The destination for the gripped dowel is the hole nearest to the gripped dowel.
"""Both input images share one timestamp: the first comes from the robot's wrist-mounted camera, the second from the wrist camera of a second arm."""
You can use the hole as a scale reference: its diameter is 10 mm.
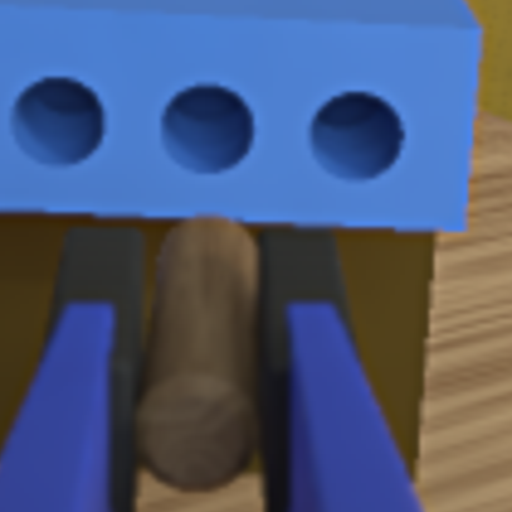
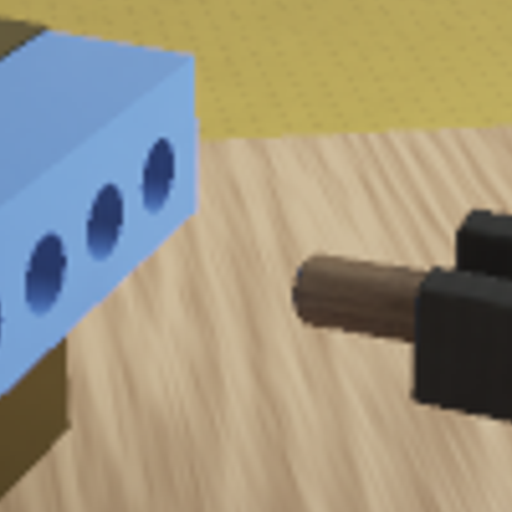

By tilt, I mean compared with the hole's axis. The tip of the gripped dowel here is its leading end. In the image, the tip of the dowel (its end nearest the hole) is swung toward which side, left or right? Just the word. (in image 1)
right

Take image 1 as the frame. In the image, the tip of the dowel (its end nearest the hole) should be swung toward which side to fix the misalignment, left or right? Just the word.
left

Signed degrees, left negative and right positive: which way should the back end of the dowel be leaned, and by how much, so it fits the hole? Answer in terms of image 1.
+2°

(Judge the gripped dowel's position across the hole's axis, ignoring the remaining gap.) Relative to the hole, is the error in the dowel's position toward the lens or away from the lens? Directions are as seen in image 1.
Away from the lens

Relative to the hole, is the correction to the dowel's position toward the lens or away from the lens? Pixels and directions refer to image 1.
Toward the lens

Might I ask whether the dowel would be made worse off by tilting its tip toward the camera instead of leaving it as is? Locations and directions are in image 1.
No
